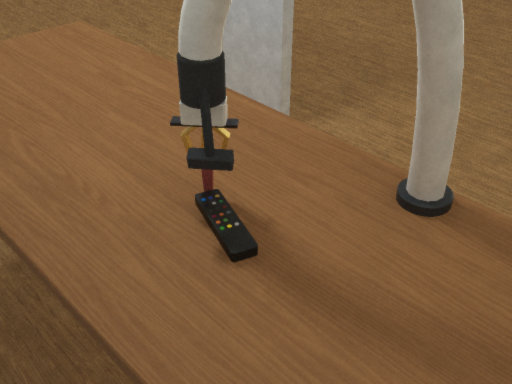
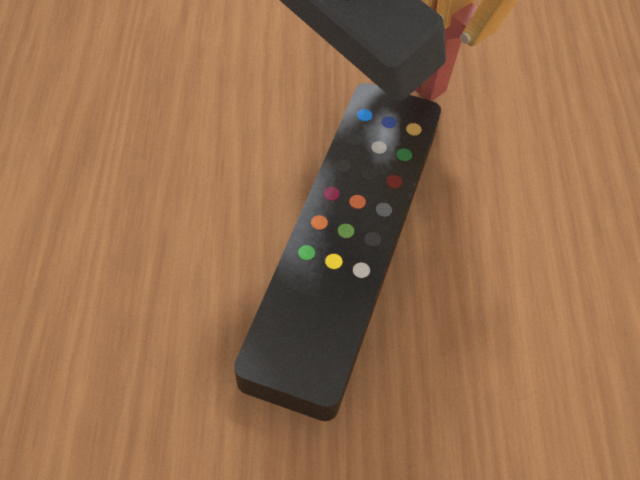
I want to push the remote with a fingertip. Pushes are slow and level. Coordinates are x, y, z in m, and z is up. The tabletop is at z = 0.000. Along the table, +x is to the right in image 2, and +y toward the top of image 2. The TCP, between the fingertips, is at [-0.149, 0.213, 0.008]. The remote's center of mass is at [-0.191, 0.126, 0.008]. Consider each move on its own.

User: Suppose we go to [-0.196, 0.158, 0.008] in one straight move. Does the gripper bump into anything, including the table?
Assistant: Yes.

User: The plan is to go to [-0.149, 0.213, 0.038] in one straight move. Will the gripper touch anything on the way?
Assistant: No.

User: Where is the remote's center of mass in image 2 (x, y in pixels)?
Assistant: [347, 234]
